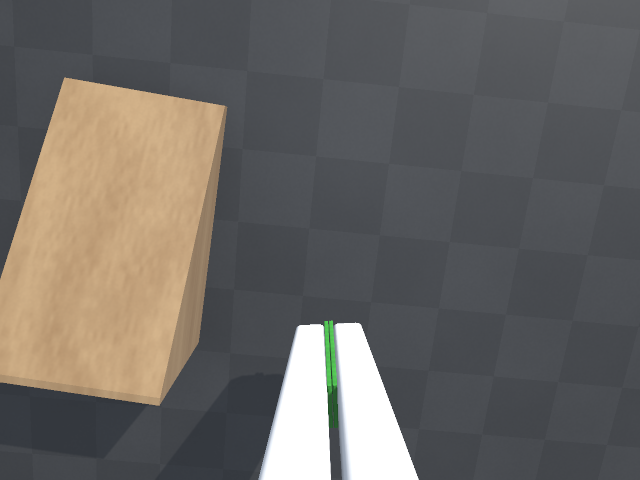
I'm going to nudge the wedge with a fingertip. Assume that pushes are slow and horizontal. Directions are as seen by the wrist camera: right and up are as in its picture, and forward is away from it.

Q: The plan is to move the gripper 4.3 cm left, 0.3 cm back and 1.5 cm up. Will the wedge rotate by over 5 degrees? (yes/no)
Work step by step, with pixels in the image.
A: The push goes from [329, 341] to [159, 287].
In the image, it goes mostly left.
The center of mass is at [118, 261]. Projected to the push's height, it's at [102, 270].
The push's line passes through the center of mass.
Pushing left, through the center of mass, slides it with almost no turn.
Answer: no

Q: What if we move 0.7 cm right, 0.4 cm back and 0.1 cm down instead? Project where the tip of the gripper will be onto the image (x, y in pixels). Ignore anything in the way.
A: [355, 348]

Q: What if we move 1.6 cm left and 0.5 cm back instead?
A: [264, 345]
